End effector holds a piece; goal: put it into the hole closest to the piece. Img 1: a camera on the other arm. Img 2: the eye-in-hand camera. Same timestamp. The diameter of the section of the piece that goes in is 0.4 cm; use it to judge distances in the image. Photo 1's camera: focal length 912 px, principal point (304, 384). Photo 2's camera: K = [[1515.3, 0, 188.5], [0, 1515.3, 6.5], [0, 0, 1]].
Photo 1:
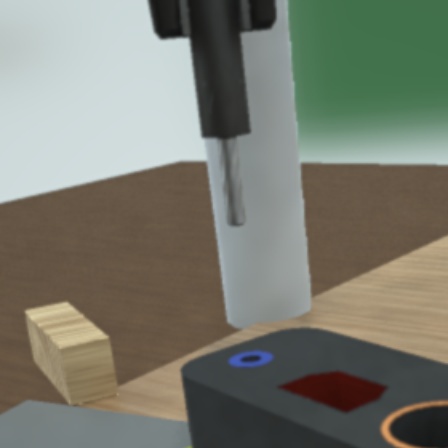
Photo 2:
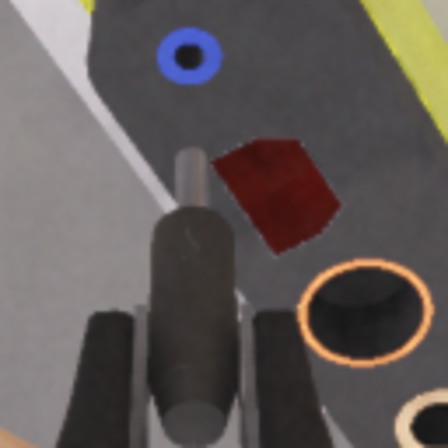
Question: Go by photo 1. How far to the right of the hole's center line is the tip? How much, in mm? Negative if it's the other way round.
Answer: 0
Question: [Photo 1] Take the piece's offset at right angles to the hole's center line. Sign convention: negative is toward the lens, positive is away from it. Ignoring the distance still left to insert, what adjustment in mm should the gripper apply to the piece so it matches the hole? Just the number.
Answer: -1
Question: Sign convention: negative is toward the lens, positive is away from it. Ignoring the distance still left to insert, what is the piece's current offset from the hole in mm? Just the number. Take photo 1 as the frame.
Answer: 1
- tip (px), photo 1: (236, 225)
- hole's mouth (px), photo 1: (250, 359)
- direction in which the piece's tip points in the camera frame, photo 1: [0.09, 0.93, 0.36]
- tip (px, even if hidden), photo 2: (192, 157)
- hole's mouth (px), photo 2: (189, 56)
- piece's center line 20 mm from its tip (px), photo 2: (192, 250)
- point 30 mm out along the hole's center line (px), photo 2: (190, 169)
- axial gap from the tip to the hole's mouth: 29 mm
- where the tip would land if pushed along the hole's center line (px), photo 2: (191, 50)
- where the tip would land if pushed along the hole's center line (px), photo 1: (251, 357)
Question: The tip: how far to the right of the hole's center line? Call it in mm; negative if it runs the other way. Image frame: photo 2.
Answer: 0
